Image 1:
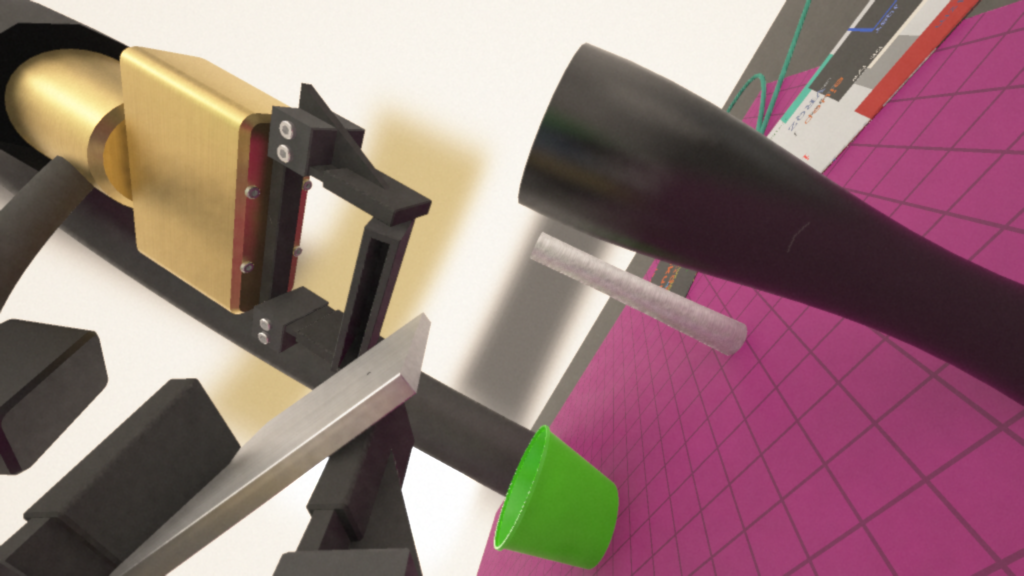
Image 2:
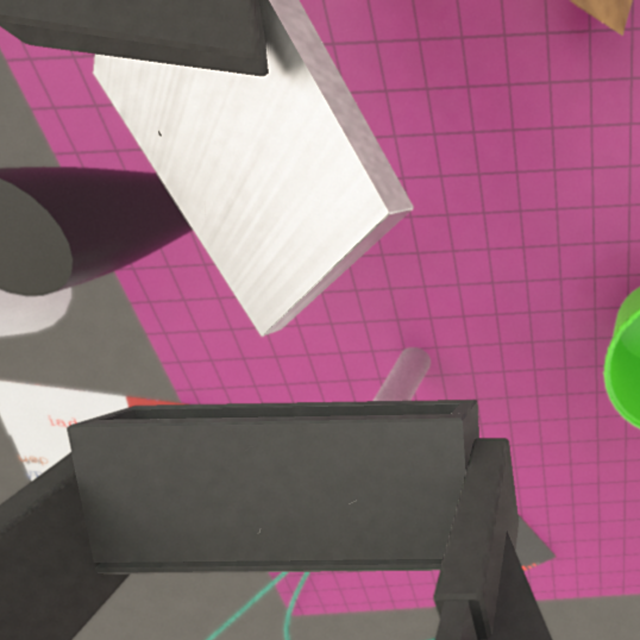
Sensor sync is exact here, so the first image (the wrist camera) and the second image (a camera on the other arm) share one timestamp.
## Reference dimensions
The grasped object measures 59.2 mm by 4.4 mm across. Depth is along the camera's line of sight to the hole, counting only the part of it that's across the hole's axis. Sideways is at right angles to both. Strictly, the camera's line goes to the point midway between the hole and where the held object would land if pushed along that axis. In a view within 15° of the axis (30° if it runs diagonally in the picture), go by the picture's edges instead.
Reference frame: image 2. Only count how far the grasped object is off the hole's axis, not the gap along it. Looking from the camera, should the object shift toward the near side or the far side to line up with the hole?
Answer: Near side

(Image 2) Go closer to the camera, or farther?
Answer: Closer.

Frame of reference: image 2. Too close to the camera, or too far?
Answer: Too far.

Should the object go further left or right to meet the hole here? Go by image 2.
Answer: left

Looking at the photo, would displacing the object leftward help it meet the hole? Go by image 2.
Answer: Yes

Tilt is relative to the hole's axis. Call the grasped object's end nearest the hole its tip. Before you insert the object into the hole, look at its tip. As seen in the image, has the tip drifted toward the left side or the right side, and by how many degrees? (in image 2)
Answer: The right side, 22 degrees
